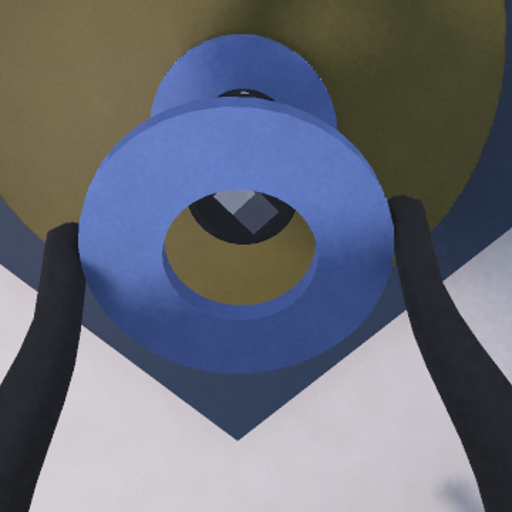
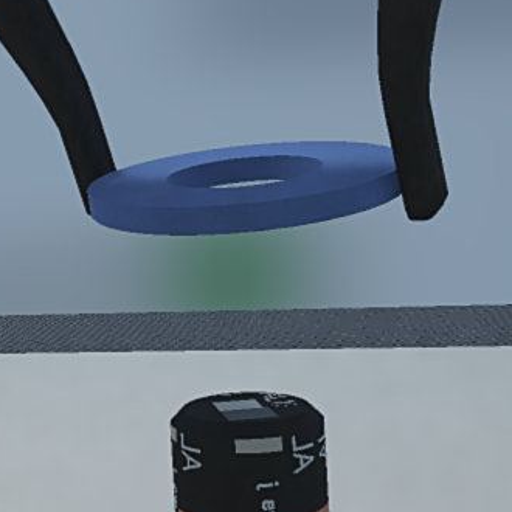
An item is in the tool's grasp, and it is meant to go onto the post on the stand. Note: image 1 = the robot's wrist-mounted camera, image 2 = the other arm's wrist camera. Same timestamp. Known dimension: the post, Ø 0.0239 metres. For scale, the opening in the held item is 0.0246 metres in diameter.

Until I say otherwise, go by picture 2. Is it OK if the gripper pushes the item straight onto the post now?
No. Swing the item's tail end 3 degrees right and 7 degrees away from the camera, pivoting on its leading end. Move the item 0.19 cm left and 0.27 cm towards the camera. Then push it straight on.
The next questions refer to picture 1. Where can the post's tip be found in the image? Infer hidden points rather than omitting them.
(242, 195)
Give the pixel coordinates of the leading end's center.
(241, 245)
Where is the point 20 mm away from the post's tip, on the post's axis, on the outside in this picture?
(240, 234)
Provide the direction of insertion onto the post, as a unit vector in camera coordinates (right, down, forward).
[-0.09, -0.52, 0.85]
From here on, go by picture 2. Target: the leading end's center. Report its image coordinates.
(246, 196)
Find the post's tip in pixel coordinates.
(245, 406)
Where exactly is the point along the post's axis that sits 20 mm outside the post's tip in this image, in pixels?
(238, 278)
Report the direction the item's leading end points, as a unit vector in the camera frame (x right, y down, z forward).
[0.12, 0.98, 0.15]
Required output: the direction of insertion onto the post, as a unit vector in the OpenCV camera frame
[0.06, 1.00, 0.02]
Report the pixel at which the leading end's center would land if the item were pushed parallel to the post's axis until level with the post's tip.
(258, 402)
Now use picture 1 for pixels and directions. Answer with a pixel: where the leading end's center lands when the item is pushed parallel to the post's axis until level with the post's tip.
(243, 180)
